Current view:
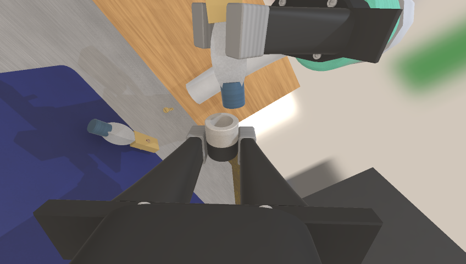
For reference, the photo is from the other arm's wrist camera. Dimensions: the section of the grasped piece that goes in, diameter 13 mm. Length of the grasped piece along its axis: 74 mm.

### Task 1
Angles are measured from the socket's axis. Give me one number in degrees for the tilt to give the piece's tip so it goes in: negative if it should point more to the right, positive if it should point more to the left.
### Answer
+5°
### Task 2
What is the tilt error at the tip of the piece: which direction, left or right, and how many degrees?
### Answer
Right, 5°
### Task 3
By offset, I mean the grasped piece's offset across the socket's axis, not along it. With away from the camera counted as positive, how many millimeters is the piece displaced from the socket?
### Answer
5.4 mm
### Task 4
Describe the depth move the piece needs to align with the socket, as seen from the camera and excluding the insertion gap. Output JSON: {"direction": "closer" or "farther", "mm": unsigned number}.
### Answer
{"direction": "closer", "mm": 5.4}
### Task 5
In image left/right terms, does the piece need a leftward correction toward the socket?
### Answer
Yes
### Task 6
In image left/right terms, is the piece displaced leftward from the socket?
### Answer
No
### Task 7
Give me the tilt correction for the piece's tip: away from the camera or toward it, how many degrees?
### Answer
Away from the camera, 7°
